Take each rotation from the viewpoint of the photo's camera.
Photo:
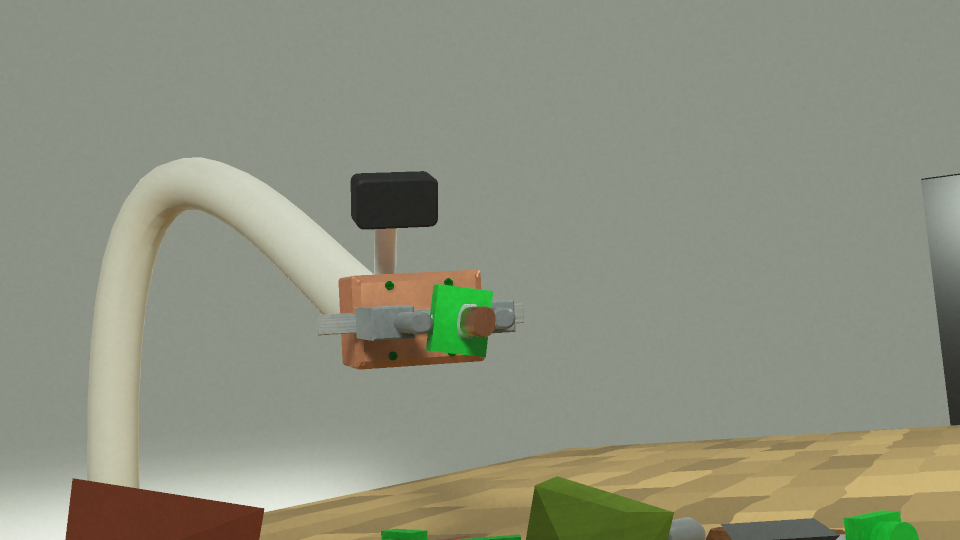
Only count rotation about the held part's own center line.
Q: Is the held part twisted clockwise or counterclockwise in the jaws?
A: Clockwise
